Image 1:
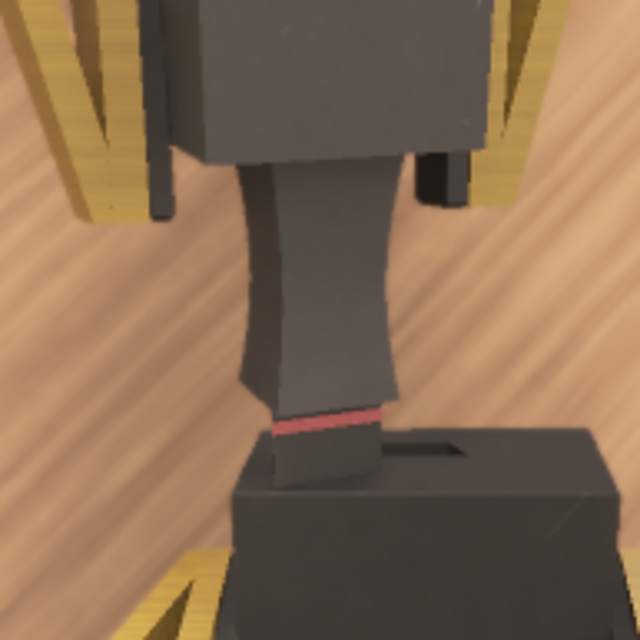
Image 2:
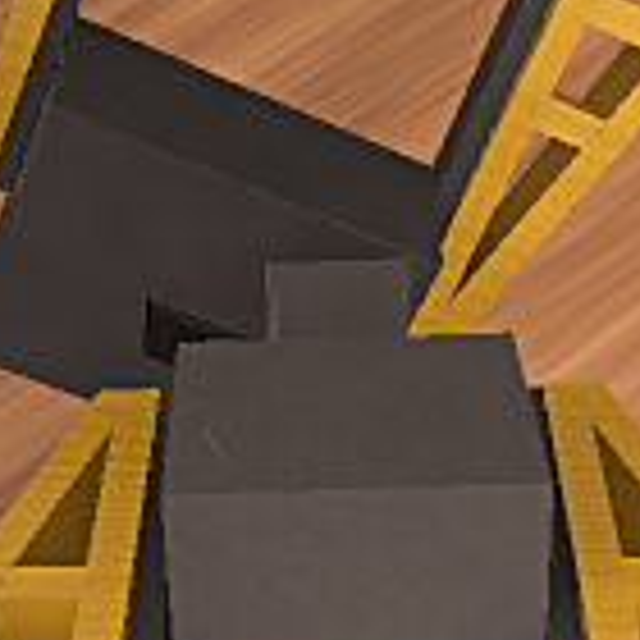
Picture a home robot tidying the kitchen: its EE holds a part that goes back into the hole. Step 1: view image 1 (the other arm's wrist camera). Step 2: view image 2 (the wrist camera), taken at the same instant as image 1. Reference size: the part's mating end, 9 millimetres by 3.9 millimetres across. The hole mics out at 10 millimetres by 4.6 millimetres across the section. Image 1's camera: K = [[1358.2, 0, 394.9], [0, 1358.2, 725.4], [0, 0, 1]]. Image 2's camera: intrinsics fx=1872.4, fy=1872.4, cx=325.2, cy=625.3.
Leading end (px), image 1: (318, 471)
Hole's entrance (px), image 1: (409, 449)
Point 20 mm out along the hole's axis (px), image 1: (408, 198)
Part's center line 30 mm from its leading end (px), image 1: (315, 50)
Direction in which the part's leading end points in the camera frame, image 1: [-0.02, 0.84, 0.54]
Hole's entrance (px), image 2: (198, 347)
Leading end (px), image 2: (336, 285)
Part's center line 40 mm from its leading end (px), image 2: (356, 562)
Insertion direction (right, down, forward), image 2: [0.00, -0.64, 0.77]
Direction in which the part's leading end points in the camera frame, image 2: [-0.02, -0.53, 0.85]
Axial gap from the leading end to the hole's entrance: 0.5 mm
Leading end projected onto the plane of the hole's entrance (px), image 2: (336, 281)
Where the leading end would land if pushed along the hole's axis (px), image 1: (319, 477)

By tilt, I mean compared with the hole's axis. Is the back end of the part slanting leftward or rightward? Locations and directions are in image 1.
It slants rightward.

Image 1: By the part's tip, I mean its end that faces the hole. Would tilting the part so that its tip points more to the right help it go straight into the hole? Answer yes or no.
yes

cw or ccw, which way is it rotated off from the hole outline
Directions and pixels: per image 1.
ccw

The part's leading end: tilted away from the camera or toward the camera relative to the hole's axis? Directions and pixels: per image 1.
Away

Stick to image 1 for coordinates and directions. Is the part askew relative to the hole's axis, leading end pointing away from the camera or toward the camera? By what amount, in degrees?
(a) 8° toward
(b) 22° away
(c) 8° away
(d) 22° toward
c

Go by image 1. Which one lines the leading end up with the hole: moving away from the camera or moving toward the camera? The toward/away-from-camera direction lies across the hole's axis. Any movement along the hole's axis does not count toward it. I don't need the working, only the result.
Away
